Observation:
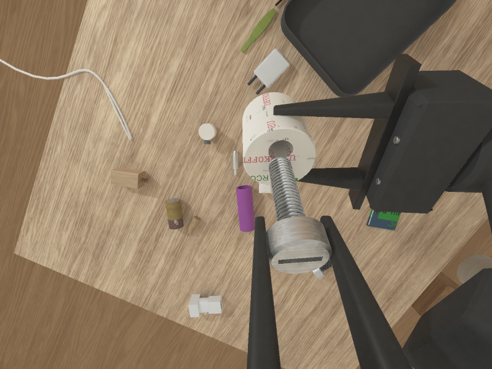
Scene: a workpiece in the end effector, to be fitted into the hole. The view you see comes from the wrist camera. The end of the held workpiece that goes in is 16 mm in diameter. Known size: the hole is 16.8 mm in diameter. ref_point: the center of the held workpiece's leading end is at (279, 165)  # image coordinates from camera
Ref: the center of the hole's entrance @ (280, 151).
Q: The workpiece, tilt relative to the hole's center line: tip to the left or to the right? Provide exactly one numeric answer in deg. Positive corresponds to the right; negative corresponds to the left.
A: -1
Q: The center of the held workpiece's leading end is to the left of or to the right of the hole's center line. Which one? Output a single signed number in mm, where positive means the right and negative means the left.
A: -3
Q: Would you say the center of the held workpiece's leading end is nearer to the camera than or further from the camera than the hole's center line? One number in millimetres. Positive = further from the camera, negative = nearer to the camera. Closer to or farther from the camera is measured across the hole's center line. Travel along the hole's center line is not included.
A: +10
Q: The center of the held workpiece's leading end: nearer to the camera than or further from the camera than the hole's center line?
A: Further
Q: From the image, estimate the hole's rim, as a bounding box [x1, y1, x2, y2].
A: [268, 140, 293, 161]
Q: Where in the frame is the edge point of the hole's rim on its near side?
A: (278, 140)
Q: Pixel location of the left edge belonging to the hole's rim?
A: (268, 153)
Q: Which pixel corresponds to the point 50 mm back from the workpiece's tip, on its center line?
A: (292, 224)
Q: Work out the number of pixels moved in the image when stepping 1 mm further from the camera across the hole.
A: 1.2
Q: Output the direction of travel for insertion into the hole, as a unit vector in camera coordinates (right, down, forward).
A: [-0.02, -0.68, 0.73]
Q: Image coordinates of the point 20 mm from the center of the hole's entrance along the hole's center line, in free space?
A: (285, 170)
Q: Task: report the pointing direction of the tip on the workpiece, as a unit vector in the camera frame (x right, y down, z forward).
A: [-0.03, -0.69, 0.72]
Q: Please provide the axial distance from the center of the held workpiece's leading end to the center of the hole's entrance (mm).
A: 2 mm
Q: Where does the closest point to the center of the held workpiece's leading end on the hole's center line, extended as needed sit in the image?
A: (281, 152)
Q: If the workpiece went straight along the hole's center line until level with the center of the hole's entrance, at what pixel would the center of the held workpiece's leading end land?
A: (279, 163)
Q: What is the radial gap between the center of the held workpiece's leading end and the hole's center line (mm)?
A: 10 mm
